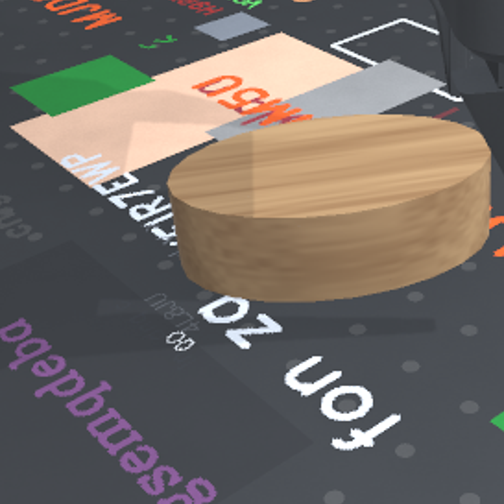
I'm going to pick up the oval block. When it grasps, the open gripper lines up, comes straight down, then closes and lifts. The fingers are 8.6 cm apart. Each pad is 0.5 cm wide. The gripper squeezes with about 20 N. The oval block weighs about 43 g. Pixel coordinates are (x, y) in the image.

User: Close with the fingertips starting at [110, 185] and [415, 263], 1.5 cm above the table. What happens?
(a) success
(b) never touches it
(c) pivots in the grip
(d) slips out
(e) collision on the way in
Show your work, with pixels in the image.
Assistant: Way in: clear.
The fingers overlap it by 0.8 cm from their tips.
They meet a corner or a slope.
That's too steep for friction to hold.
Answer: d
